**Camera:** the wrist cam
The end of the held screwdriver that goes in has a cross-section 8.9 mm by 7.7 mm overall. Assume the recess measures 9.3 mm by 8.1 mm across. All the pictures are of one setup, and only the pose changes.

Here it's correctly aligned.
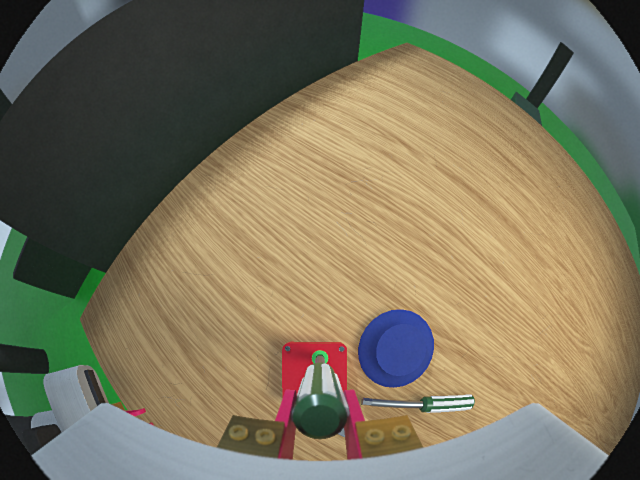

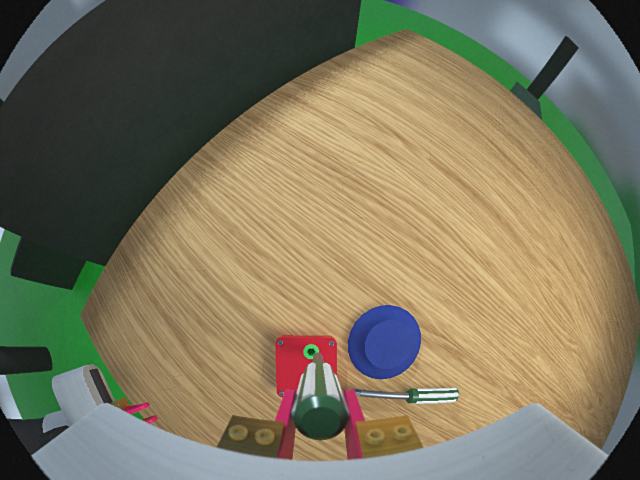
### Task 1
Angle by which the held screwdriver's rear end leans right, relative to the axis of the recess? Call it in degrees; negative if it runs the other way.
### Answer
0

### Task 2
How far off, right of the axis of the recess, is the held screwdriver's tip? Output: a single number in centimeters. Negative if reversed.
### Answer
0.67

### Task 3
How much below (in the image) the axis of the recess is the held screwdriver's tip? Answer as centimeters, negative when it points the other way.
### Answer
0.05
